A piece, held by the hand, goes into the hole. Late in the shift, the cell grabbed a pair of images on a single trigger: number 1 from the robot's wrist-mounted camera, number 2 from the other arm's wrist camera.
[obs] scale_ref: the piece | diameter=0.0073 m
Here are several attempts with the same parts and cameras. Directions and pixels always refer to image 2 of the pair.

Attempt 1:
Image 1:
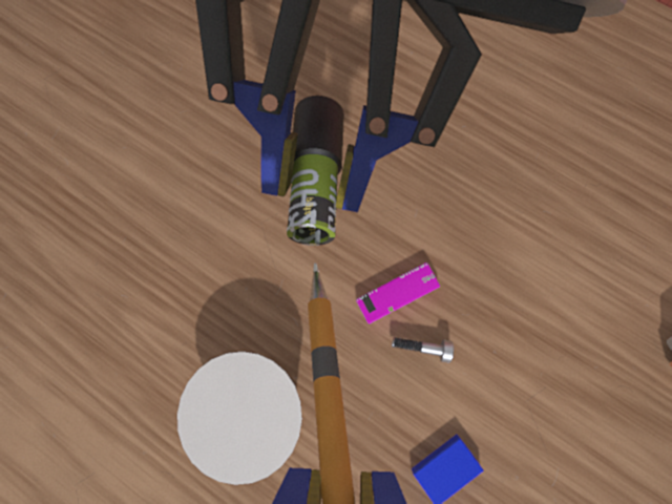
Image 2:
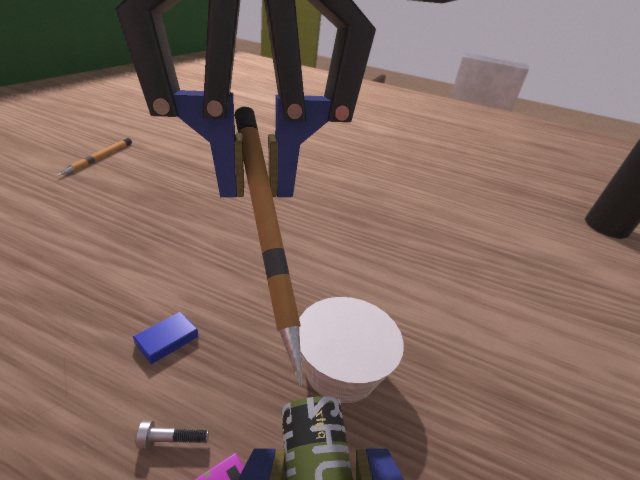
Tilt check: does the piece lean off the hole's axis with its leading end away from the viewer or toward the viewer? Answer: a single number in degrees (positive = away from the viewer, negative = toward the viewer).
19

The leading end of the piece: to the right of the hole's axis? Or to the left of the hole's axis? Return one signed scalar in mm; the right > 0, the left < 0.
-2.2

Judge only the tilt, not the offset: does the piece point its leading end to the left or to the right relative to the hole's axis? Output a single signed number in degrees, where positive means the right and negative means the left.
6
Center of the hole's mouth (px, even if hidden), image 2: (311, 406)
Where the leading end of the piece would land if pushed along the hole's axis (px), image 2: (303, 413)
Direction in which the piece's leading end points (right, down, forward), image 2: [0.23, 0.92, -0.31]
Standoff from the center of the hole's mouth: 7.7 mm

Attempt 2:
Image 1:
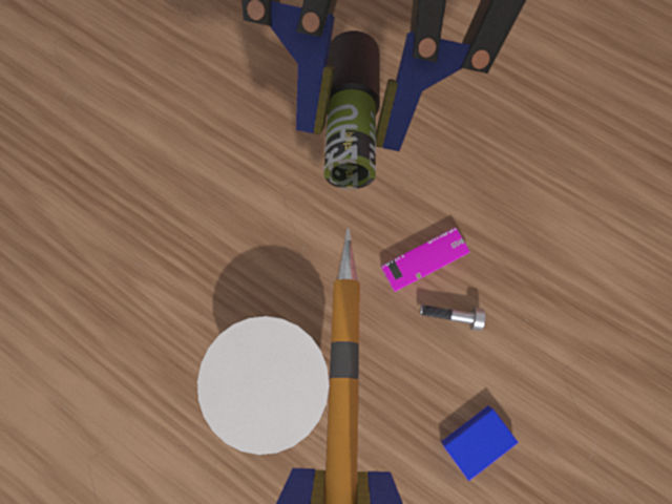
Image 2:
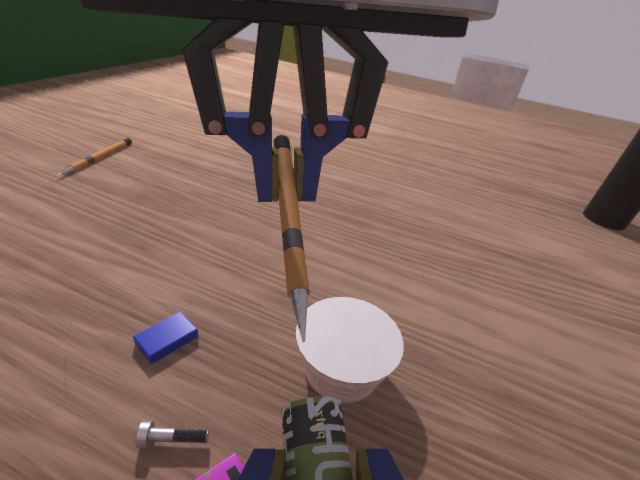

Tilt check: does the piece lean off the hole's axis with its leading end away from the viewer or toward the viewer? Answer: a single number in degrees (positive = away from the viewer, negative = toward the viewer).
0

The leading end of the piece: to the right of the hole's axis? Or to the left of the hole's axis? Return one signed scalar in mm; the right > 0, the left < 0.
0.0

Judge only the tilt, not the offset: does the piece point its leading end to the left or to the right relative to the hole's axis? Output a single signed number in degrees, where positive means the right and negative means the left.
0
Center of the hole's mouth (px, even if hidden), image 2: (311, 406)
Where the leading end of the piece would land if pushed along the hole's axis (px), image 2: (311, 406)
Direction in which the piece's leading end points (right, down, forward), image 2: [0.13, 0.78, -0.61]
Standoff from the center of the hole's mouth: 18.6 mm

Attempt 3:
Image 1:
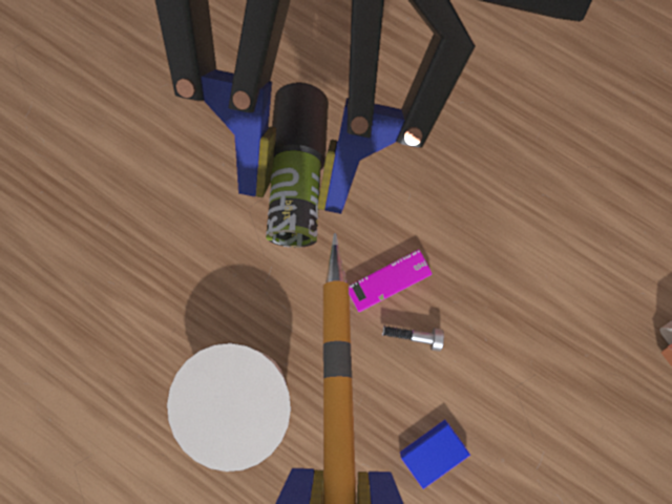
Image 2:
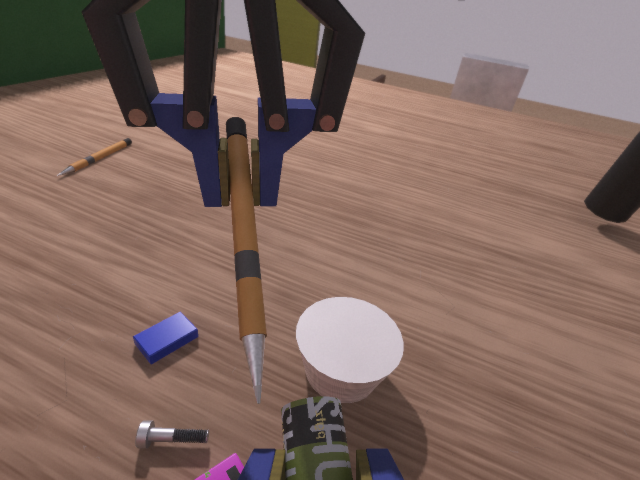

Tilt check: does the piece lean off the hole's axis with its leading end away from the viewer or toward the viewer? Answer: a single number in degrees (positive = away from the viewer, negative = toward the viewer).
9

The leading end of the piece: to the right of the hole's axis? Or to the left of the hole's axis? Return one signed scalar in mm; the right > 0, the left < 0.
-13.3

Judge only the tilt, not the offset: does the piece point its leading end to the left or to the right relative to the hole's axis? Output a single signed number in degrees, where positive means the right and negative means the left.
3
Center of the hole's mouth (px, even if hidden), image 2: (311, 406)
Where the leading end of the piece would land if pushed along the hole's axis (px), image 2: (258, 404)
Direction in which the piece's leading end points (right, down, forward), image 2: [0.17, 0.87, -0.47]
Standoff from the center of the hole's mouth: 0.2 mm

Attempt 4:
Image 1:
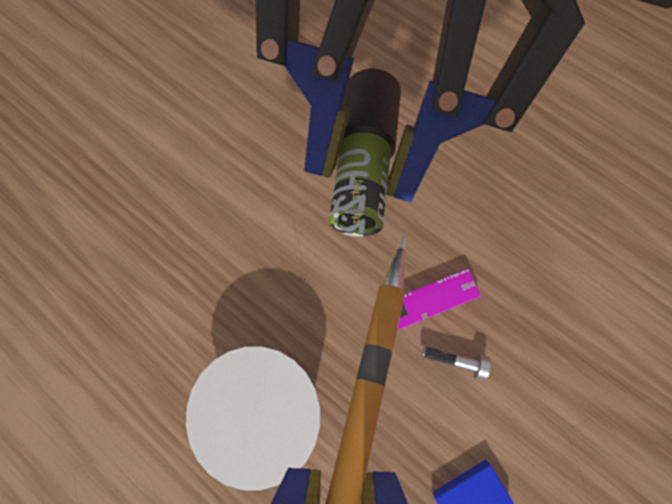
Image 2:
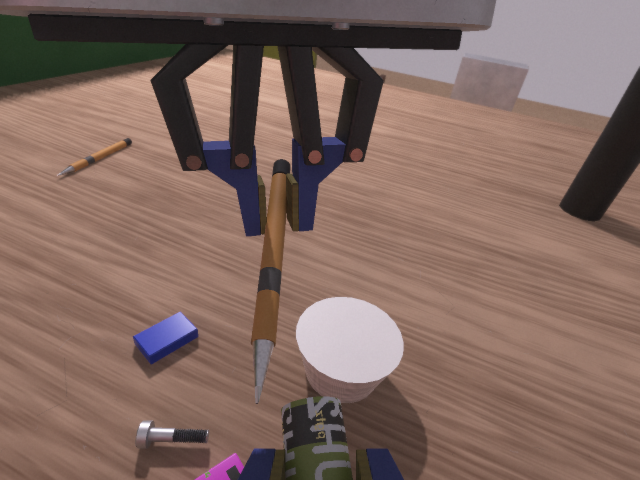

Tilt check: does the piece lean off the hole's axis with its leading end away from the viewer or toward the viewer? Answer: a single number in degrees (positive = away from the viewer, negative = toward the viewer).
0

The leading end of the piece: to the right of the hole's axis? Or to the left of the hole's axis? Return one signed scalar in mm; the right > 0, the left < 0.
-14.3

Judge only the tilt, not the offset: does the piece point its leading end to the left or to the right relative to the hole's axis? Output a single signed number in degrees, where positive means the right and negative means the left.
-8
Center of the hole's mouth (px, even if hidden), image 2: (311, 406)
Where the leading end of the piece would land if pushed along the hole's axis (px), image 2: (257, 412)
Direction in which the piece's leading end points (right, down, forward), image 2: [0.00, 0.78, -0.63]
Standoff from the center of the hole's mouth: 2.3 mm
